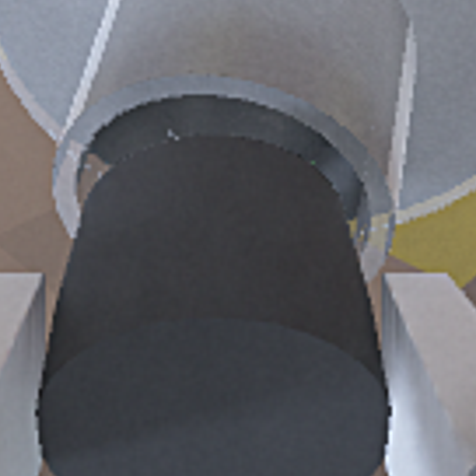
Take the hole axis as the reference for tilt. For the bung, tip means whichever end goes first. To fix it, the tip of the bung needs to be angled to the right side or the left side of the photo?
It needs to be angled to the right side.
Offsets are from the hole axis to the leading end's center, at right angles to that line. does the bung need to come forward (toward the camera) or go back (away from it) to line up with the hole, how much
back, 2 mm
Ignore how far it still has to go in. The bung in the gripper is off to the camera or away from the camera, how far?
To the camera, 2 mm.
